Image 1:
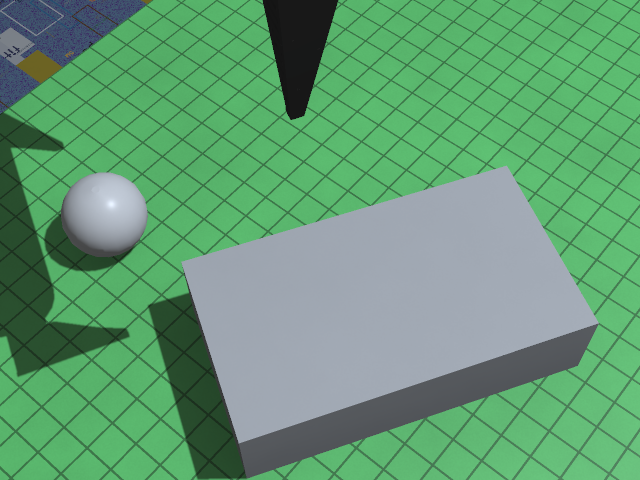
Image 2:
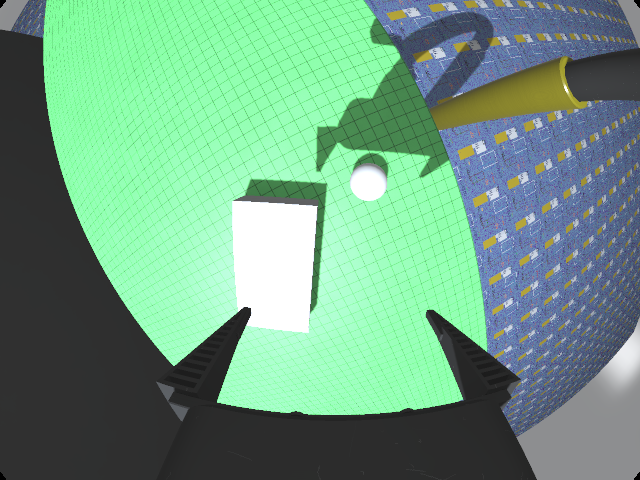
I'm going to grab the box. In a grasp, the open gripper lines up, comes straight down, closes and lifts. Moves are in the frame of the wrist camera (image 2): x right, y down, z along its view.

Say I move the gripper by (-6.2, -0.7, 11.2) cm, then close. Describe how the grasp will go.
The fingers miss it, and close on air.
